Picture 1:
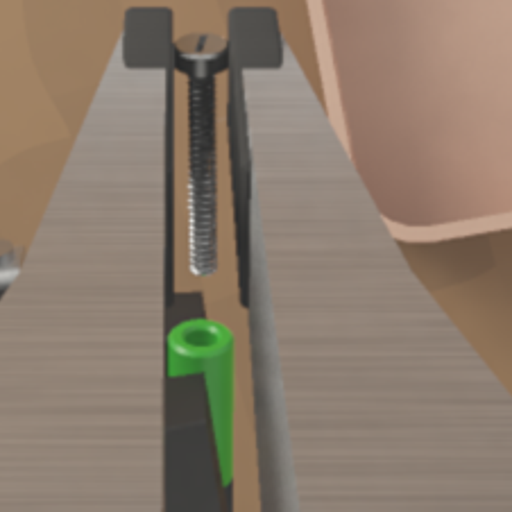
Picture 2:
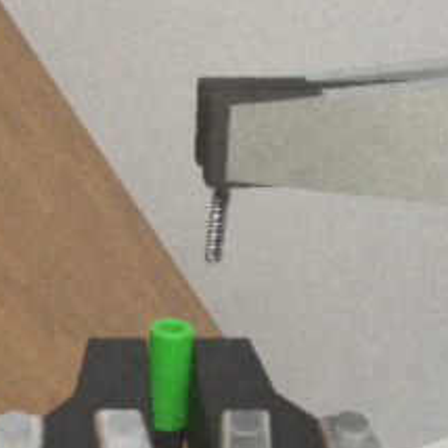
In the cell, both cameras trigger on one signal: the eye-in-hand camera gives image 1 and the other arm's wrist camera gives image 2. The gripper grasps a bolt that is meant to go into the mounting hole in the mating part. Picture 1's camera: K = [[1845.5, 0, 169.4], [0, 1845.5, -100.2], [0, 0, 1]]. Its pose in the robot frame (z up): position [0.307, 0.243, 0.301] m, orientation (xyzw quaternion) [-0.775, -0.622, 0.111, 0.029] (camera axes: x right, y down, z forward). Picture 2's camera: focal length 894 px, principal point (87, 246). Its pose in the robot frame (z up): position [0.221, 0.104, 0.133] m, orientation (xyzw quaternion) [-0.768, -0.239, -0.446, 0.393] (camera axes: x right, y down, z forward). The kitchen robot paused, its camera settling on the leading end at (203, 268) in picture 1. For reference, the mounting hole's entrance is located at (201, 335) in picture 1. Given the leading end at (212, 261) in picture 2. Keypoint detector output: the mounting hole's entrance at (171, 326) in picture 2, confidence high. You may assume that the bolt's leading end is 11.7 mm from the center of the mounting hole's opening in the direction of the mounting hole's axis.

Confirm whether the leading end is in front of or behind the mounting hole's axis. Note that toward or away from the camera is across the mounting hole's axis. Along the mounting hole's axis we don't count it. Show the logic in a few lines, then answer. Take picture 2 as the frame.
Picture 2: leading end at (212, 261), mounting hole at (171, 326)
Picture 1: leading end at (203, 268), mounting hole at (201, 335)
Let g be the gap along the axis, d the offset away from picture 2's camera, and s the offset to the right in picture 2
s ≈ 5.8 mm
In picture 2 it looks 10.9 mm out along the axis: 0.9 g + 0.45 d - 0.01 s = 10.9
In picture 1 it looks 0.3 mm across the axis (right is positive): 0.99 d - 0.13 s = 0.3
Solving: g = 11.6 mm, d = 1.1 mm
=> behind
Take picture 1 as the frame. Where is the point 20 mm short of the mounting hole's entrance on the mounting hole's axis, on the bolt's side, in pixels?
(201, 171)
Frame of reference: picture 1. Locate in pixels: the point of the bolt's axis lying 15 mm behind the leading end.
(202, 141)
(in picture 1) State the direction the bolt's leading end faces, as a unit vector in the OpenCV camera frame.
[0.02, 0.93, 0.37]
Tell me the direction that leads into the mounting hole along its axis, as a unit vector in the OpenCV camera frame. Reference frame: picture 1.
[0.01, 0.94, 0.33]
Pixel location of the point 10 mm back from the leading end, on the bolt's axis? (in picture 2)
(220, 202)
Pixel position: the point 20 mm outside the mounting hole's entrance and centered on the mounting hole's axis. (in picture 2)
(179, 211)
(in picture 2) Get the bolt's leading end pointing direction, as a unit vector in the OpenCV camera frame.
[-0.07, 0.92, 0.38]
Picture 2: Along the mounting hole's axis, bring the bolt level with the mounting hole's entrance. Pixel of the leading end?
(207, 327)
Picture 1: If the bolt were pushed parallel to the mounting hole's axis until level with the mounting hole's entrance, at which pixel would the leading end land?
(203, 366)
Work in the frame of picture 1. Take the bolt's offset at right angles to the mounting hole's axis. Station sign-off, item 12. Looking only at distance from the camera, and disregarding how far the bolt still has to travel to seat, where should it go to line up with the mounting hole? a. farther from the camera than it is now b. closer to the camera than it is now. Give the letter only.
a
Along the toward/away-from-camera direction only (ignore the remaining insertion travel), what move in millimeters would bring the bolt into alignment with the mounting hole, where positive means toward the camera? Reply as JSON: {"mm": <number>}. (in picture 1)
{"mm": -5.9}
